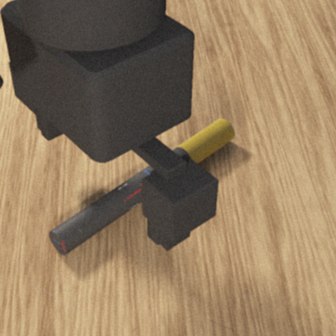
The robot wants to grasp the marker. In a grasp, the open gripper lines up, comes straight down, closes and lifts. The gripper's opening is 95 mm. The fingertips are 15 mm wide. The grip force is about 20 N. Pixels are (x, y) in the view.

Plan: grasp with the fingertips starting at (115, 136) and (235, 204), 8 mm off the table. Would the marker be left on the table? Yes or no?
No
